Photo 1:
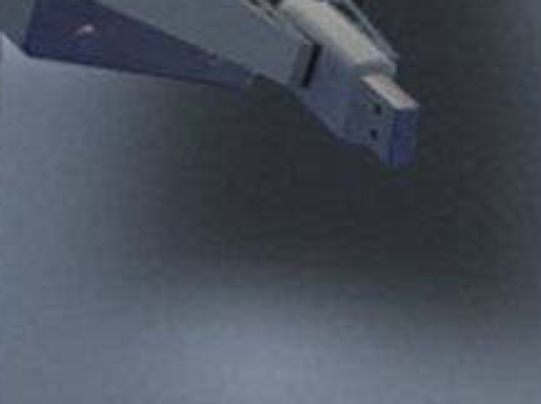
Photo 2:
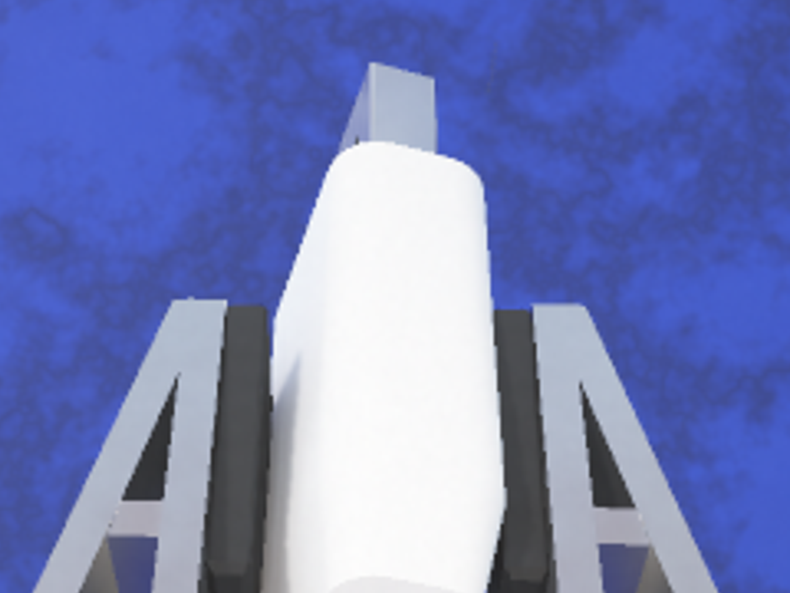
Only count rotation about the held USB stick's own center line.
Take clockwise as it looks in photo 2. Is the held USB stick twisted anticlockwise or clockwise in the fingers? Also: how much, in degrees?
clockwise, 16 degrees
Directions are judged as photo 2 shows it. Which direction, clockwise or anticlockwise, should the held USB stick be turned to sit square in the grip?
anticlockwise
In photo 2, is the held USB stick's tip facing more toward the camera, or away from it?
away
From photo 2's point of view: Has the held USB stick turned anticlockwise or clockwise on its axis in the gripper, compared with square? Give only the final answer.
clockwise
